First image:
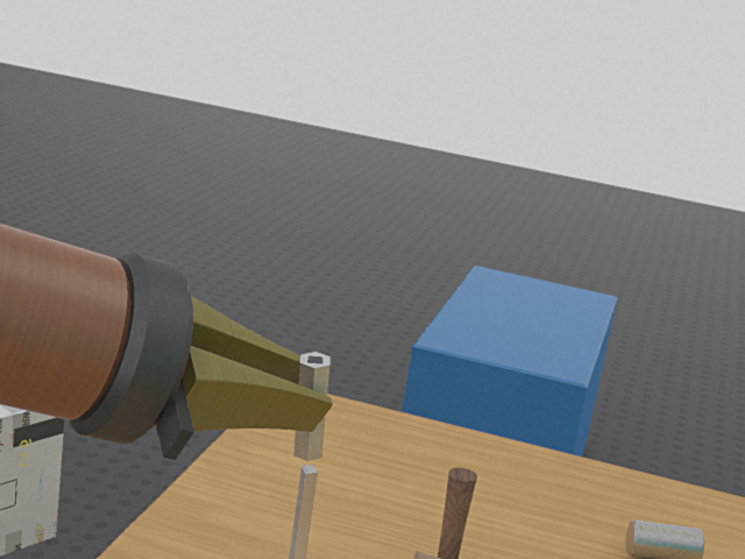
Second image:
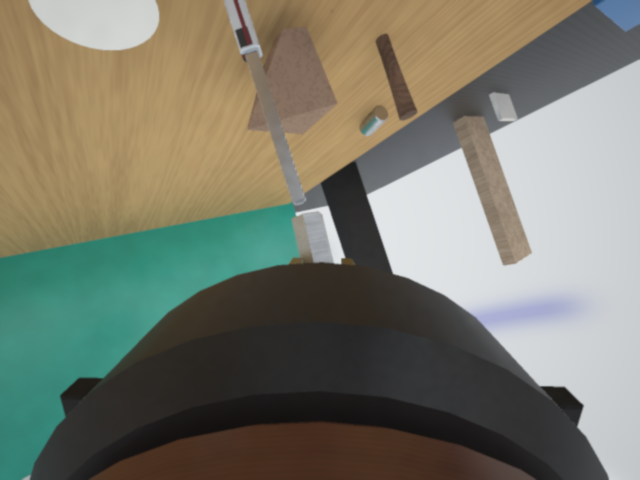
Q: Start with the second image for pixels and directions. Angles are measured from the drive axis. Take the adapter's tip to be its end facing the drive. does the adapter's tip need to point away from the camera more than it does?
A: no
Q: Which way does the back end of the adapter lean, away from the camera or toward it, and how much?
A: Toward the camera, 5 degrees.
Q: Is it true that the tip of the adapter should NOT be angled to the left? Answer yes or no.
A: no
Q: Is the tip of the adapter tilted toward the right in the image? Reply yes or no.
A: yes
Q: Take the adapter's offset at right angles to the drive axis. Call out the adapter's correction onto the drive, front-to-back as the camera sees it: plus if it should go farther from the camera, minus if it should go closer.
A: +1.5 mm
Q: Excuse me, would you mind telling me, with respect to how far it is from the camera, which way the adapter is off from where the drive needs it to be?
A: Too near the camera
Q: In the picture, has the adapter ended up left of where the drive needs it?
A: No
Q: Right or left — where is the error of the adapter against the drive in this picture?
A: Right
